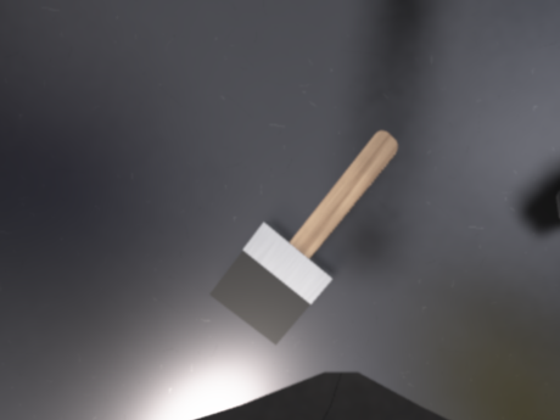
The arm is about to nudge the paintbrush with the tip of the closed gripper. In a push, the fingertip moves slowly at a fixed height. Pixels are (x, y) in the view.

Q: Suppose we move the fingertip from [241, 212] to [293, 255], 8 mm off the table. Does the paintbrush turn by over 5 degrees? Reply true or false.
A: false
